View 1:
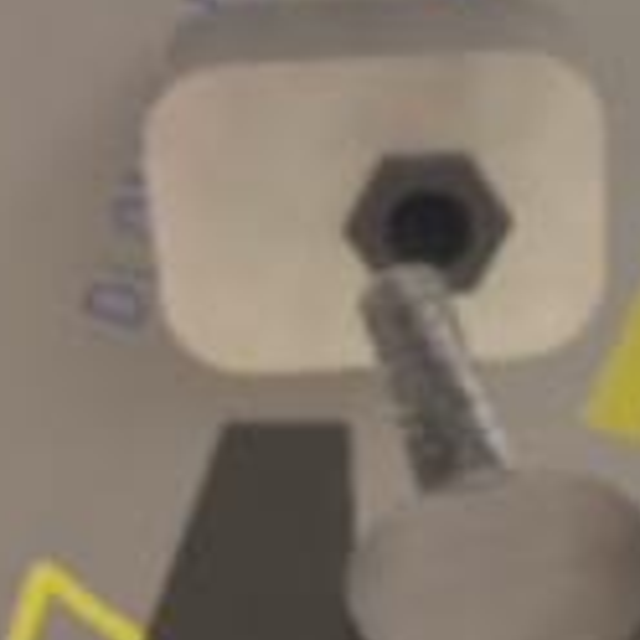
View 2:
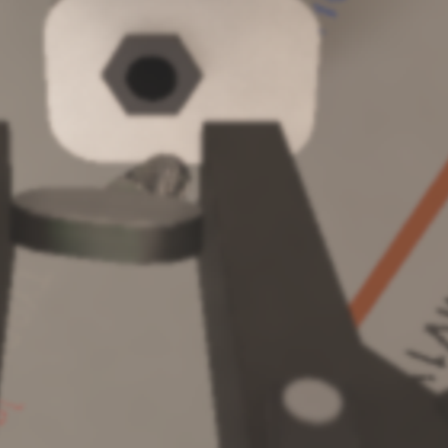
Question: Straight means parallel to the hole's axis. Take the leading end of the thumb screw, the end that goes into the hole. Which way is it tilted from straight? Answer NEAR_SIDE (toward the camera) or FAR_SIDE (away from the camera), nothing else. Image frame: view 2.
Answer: FAR_SIDE
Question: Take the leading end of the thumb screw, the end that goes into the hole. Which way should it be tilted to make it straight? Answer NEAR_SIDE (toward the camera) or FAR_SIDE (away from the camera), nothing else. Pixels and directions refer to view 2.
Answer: NEAR_SIDE
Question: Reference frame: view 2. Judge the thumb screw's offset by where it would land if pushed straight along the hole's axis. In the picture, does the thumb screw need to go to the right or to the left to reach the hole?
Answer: It needs to go to the left.
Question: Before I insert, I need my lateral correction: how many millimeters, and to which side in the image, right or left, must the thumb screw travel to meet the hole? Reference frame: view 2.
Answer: 3.4 mm, left
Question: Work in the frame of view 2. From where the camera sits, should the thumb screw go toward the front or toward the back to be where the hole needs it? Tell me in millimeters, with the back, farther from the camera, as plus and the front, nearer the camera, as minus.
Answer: -4.0 mm
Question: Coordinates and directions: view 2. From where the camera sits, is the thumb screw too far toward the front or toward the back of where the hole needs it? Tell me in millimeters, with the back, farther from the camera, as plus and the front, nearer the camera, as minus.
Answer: +4.0 mm
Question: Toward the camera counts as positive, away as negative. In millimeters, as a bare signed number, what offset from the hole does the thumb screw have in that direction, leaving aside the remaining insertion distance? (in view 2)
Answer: -4.0
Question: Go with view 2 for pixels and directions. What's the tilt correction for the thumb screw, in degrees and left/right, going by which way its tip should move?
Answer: 14° left
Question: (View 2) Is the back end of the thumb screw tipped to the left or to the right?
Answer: left
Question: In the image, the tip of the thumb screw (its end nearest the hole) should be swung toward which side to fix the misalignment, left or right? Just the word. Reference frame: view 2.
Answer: left
